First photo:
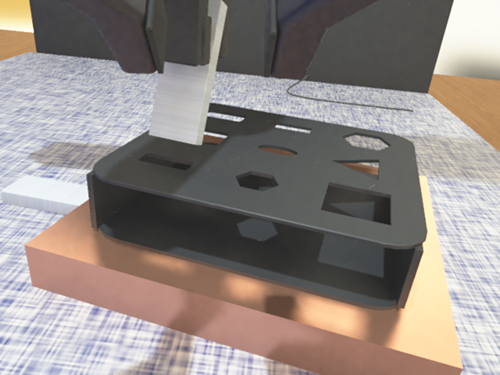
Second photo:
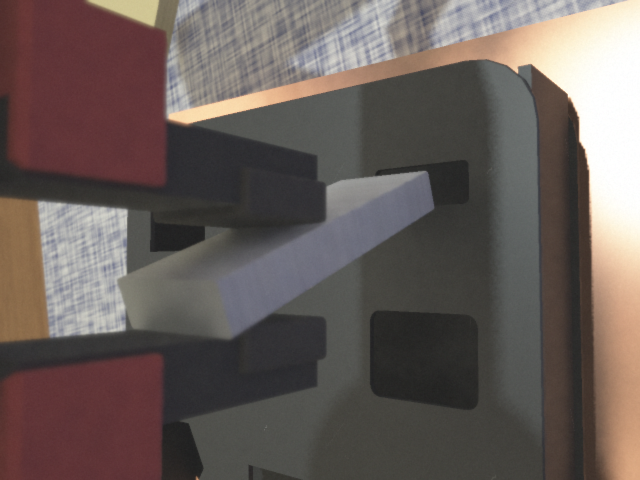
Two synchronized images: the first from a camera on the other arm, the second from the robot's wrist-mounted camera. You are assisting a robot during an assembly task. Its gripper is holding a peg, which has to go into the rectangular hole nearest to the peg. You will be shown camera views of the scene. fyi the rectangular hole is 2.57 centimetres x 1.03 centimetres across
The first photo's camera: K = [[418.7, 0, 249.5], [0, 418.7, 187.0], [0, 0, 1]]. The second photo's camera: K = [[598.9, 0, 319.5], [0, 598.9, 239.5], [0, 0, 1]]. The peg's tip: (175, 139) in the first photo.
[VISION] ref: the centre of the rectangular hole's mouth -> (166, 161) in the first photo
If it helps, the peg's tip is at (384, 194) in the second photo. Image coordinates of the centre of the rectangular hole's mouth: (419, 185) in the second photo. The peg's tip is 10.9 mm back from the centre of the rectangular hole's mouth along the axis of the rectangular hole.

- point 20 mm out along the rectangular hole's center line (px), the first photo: (166, 122)
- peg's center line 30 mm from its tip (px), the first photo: (186, 77)
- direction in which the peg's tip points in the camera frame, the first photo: [-0.20, 0.97, 0.12]
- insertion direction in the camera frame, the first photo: [-0.09, 0.89, 0.46]
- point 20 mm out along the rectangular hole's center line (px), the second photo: (375, 175)
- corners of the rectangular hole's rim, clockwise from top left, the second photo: (375, 170), (468, 159), (469, 203), (375, 210)
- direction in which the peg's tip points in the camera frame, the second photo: [0.58, -0.32, 0.75]
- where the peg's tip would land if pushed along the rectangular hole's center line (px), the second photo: (407, 198)
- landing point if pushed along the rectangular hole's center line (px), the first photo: (175, 160)

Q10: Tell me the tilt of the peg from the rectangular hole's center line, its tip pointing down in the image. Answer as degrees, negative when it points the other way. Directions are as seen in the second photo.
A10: -20

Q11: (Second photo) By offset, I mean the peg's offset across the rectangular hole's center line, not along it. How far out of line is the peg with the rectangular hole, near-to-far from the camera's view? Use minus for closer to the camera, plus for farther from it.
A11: +2 mm

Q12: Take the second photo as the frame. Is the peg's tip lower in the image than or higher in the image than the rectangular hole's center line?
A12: lower

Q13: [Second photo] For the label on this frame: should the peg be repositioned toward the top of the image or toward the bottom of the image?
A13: Top

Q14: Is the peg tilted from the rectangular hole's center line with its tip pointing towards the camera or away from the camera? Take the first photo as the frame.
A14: towards
